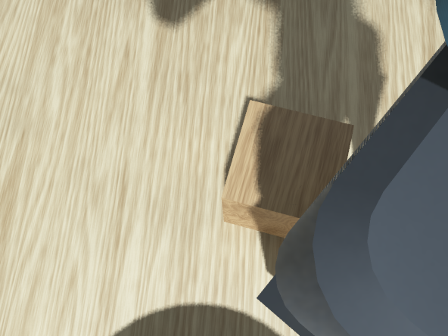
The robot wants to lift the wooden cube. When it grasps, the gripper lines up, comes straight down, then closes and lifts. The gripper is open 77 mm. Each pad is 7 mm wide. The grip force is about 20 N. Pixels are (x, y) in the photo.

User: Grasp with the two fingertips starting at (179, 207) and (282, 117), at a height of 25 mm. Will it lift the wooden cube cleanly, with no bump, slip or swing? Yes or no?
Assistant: No
